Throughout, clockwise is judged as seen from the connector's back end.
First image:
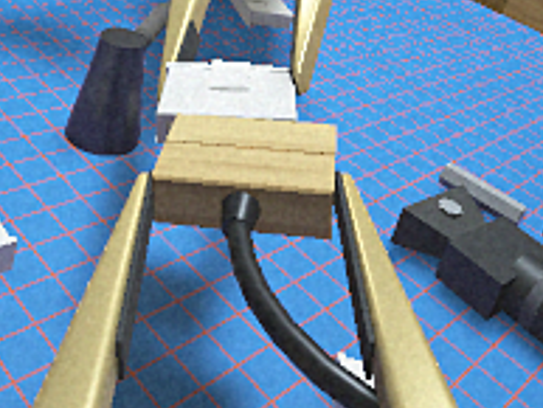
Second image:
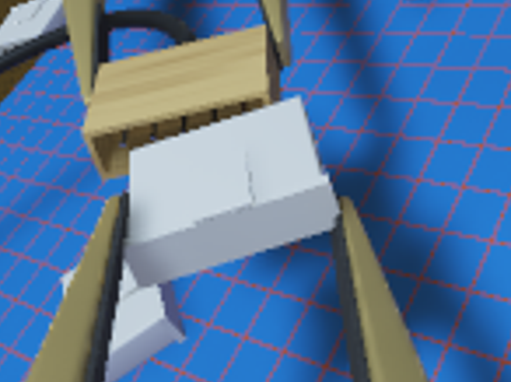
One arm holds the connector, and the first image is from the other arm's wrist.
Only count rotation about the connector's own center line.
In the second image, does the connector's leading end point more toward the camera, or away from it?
away

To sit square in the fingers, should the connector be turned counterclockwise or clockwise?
clockwise
